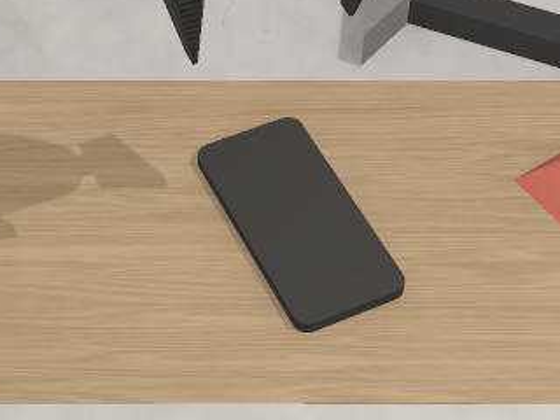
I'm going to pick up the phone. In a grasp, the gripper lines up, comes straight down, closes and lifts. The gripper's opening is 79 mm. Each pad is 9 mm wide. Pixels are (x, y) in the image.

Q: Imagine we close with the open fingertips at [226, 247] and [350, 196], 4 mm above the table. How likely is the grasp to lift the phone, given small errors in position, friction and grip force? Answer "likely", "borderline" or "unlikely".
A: borderline
